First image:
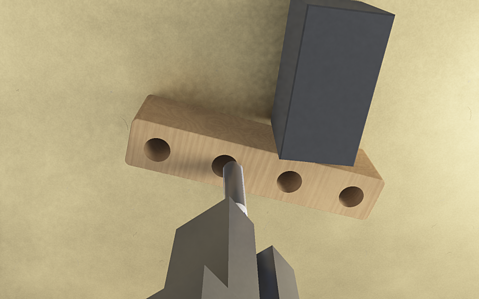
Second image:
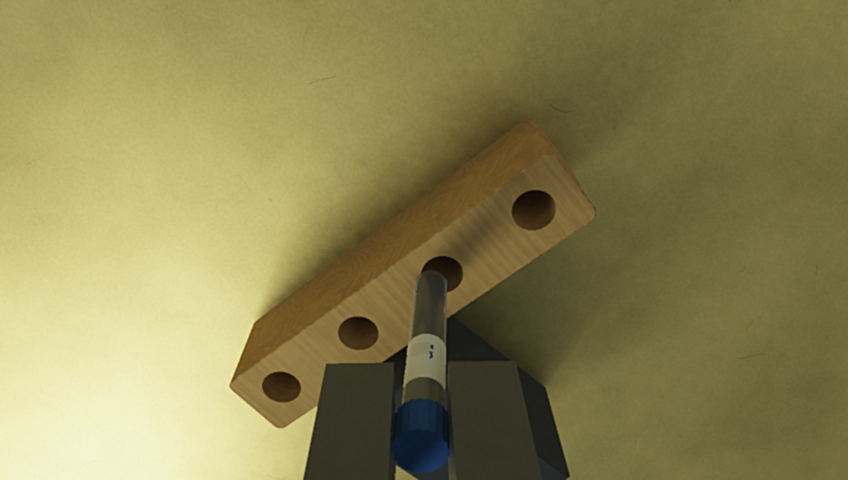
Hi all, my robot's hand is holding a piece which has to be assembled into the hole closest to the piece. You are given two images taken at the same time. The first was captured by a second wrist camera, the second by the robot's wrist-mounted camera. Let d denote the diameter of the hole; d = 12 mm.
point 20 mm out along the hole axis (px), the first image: x=223, y=189
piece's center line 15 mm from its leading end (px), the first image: x=233, y=187
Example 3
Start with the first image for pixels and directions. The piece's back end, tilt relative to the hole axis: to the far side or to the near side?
far side
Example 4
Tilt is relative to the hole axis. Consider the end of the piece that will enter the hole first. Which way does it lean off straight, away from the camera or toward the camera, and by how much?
Toward the camera, 3°
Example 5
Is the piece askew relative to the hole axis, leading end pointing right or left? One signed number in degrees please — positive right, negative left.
-2
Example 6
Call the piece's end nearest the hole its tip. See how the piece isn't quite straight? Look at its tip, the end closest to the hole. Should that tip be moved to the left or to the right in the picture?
Right
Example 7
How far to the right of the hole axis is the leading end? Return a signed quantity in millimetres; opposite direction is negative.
3.7
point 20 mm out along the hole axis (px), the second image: x=445, y=313
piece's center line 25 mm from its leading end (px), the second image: x=427, y=332
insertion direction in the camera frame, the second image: [-0.01, -0.44, 0.90]
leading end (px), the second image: x=431, y=282
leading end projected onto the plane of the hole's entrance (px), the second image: x=431, y=282
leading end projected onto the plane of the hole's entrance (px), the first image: x=232, y=168
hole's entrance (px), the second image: x=442, y=274
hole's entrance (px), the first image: x=224, y=166
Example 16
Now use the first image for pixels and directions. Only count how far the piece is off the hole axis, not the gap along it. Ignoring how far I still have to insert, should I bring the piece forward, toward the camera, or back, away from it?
I should bring it forward.
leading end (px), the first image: x=232, y=168
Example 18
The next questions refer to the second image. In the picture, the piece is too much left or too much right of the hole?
Too much left
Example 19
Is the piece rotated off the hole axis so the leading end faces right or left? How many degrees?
3° right
